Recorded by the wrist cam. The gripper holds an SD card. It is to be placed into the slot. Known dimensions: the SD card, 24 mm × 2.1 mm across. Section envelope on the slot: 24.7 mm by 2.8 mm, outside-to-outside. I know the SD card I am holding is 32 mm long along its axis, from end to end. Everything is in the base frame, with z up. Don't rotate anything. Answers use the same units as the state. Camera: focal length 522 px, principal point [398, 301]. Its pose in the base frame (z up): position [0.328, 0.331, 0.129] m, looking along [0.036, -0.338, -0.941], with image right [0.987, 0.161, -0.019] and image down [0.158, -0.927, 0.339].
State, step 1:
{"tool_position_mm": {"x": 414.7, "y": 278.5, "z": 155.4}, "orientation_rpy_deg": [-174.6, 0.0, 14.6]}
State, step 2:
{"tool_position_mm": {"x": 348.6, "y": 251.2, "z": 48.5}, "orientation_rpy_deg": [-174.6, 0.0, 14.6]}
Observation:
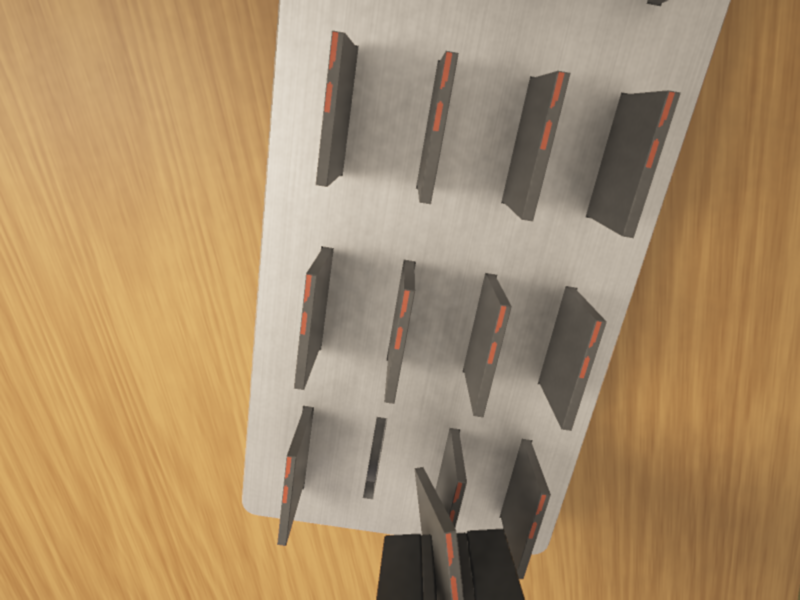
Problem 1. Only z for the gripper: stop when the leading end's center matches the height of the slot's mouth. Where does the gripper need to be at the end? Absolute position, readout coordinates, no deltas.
{"x": 348.6, "y": 251.2, "z": 34.3}
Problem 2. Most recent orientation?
[-174.6, 0.0, 14.6]
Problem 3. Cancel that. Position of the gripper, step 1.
{"x": 414.7, "y": 278.5, "z": 155.4}
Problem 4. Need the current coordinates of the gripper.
{"x": 348.6, "y": 251.2, "z": 48.5}
